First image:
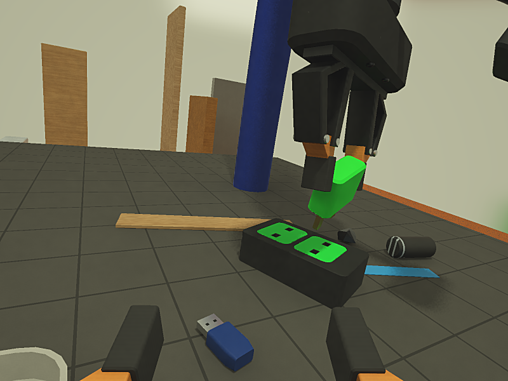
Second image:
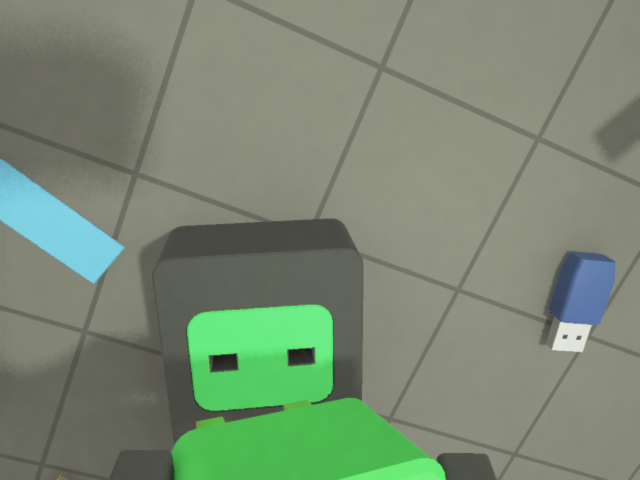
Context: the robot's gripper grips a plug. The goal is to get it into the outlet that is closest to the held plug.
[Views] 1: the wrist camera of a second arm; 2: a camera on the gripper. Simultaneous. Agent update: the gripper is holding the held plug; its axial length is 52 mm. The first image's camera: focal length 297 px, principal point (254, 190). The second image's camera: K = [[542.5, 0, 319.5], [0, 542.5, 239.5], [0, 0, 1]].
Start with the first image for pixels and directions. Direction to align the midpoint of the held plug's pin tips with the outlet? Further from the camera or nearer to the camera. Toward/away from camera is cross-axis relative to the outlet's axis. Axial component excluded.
Nearer
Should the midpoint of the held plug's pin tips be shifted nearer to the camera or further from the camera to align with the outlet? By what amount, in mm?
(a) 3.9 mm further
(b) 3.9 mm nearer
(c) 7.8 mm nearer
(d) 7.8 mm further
b
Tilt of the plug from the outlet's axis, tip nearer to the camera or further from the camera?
Further
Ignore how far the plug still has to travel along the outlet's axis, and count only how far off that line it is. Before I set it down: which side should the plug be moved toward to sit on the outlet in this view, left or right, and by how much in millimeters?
Right, 1.9 millimeters
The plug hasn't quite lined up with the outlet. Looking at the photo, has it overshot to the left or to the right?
It has overshot to the left.
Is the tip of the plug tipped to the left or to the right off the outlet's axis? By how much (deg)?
Left, 7 degrees
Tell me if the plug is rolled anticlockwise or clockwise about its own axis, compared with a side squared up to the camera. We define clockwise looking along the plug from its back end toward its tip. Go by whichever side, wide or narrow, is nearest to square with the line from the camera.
Clockwise
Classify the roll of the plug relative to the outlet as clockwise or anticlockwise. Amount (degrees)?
Clockwise, 2 degrees
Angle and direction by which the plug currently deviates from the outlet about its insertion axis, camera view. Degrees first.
2° clockwise
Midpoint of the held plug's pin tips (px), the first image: (323, 221)
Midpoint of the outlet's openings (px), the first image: (320, 247)
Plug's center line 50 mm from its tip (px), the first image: (343, 169)
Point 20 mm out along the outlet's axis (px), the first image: (325, 224)
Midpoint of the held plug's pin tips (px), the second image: (253, 417)
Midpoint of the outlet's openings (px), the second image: (262, 359)
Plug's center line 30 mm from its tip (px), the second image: (292, 475)
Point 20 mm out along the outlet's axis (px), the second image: (264, 403)
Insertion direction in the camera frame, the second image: [-0.12, -0.34, 0.93]
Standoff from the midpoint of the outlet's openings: 20.9 mm
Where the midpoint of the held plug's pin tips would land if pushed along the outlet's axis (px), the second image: (253, 370)
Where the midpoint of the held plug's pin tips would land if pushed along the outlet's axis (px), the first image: (318, 245)
